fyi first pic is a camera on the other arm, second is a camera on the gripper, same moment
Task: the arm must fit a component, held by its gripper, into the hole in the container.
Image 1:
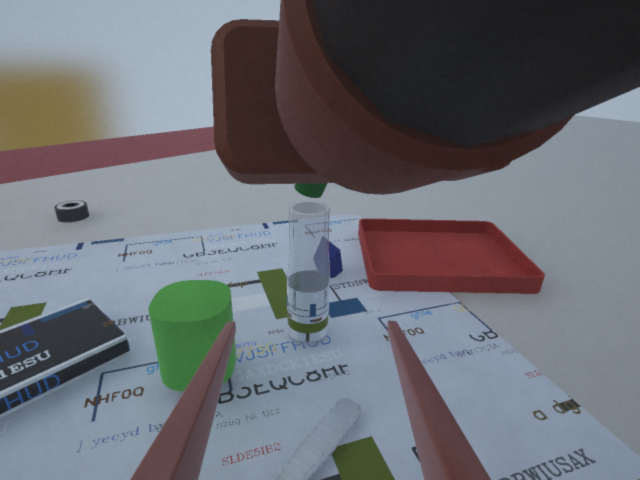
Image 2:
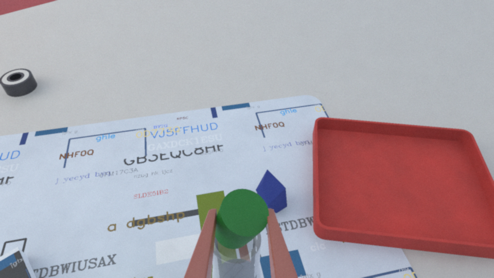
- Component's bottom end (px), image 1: x=308, y=190
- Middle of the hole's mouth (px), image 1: x=309, y=207
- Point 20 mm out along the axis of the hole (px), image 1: x=309, y=178
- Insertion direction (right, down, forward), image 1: [-0.02, 0.91, 0.42]
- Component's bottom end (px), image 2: x=232, y=229
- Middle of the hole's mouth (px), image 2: x=235, y=238
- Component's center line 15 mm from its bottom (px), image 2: x=240, y=218
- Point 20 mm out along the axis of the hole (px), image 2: x=234, y=218
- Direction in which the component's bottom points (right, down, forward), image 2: [-0.27, 0.55, 0.79]
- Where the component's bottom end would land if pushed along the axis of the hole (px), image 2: x=233, y=242
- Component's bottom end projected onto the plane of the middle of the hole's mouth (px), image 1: x=308, y=208

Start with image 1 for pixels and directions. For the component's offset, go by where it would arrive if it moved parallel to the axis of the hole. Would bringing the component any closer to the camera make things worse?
Yes

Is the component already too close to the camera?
Yes

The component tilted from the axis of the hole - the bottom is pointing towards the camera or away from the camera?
Away

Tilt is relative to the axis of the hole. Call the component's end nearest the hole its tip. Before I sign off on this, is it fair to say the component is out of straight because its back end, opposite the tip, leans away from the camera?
No

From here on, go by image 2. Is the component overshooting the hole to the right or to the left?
left
